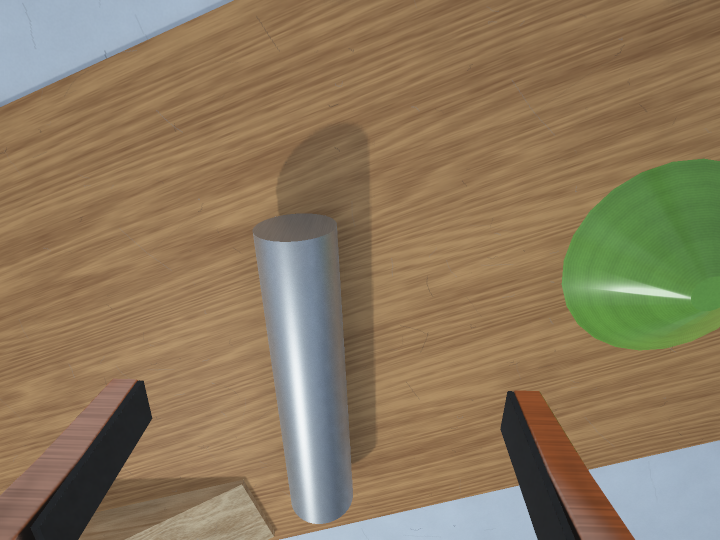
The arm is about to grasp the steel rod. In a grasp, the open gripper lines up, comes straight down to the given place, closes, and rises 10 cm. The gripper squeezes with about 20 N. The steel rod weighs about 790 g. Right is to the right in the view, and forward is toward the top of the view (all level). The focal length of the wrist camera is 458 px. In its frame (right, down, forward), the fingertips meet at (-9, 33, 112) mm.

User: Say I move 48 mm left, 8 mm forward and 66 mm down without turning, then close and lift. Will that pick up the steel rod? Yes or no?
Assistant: No

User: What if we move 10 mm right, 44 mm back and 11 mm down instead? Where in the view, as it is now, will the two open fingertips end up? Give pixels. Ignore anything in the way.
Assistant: (226, 488) and (509, 498)

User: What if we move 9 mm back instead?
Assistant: (156, 428) and (498, 439)
